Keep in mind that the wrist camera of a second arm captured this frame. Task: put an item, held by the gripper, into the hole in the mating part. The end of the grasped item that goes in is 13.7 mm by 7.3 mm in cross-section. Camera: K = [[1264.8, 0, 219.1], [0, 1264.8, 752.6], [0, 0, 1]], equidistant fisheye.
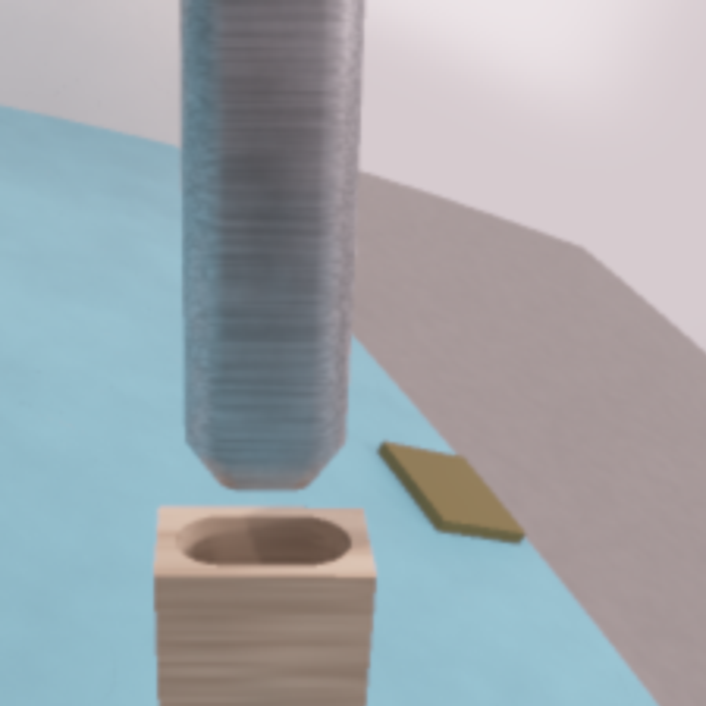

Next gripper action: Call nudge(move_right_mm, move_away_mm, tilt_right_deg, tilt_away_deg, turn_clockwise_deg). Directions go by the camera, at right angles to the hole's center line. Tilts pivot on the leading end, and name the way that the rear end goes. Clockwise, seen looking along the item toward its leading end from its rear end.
nudge(0.0, 0.0, 0, 0, 0)
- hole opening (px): [263, 540]
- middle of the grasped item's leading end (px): [264, 479]
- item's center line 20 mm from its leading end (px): [268, 257]
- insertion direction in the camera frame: [0.00, 0.78, 0.63]
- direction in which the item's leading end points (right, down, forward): [0.00, 0.78, 0.63]
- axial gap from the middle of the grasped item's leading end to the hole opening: 6.0 mm
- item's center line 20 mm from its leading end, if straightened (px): [268, 257]
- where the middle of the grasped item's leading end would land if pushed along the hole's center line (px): [263, 540]
